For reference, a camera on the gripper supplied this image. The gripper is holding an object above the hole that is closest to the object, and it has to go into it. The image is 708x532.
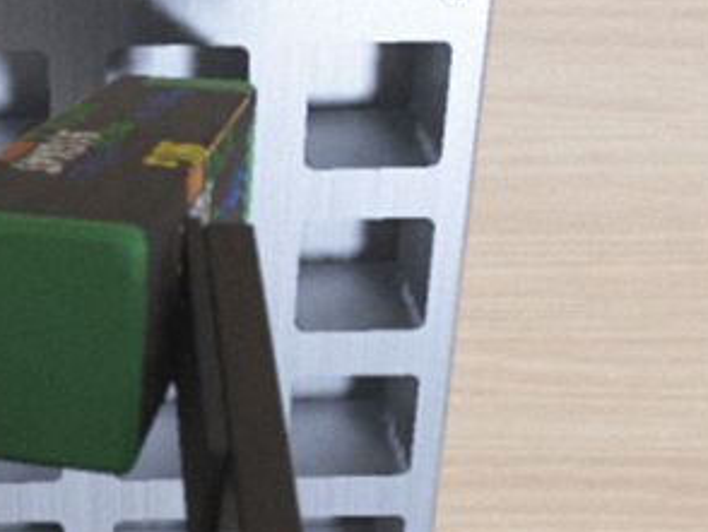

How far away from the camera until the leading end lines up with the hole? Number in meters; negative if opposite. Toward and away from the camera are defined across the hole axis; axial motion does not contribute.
0.0000
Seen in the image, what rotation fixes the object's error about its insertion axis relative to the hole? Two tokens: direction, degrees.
anticlockwise 2
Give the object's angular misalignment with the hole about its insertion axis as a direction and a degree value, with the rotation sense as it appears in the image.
clockwise 2 deg
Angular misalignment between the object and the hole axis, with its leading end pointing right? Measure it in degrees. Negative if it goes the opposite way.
10
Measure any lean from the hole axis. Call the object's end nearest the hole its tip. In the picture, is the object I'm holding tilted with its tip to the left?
No
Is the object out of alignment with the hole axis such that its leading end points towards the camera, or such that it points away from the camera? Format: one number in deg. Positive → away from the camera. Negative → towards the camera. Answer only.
19
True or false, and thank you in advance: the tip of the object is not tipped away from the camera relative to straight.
False
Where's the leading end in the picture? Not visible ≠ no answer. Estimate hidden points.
[183, 146]
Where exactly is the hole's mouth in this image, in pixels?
[177, 111]
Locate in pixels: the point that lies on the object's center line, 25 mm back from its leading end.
[152, 183]
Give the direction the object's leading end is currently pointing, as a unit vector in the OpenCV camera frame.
[0.23, -0.16, 0.96]
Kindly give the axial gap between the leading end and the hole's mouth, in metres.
0.0106
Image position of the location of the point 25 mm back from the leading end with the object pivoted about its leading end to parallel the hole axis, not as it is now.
[201, 246]
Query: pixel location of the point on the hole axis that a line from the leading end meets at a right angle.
[184, 146]
